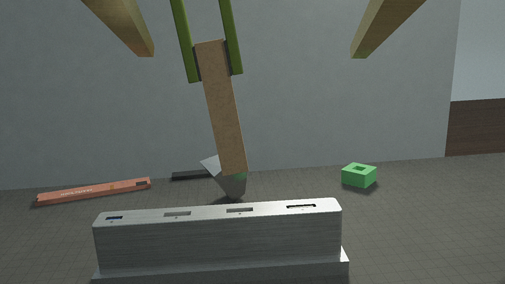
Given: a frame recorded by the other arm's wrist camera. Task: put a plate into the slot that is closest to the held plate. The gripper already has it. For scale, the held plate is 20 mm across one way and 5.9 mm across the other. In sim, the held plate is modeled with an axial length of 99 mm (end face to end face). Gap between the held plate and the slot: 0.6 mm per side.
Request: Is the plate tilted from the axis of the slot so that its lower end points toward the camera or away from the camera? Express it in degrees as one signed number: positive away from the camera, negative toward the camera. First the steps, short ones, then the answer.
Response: If it were straight, the plate would be seen about 69° from end-on
It's seen about 68° from end-on
Its top leans 69 - 68 = 1° toward the camera, so its lower end points away from the camera
So: +1

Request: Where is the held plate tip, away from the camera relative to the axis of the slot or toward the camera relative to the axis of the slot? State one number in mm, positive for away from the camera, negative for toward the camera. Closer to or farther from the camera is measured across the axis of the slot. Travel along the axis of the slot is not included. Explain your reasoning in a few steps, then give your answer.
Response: Lower end at (235, 172), slot at (239, 210)
Gap along the axis ≈ 32.2 mm
Pushed straight in, it lands at (237, 210)
Its miss has a component of 0.5 px toward the camera
Scale that way ≈ 0.58 px/mm
Offset = 0.5 / 0.58 = 0.9 mm
So: -0.9

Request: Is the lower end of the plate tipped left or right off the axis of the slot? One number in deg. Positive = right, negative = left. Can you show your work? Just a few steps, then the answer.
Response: Lower end at (235, 172)
50 mm back along its center line: (222, 109)
If it were straight, that would be at (232, 107)
The difference has a component of 9.5 px left
At about 1.39 px/mm, that's 9.5 / 1.39 = 6.8 mm
Its top leans asin(6.8 / 50) = 8° that way, so its lower end points right
So: +8

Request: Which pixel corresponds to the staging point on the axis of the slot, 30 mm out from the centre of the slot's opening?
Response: (237, 174)

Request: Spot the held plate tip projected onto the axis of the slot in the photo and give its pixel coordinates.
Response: (237, 171)
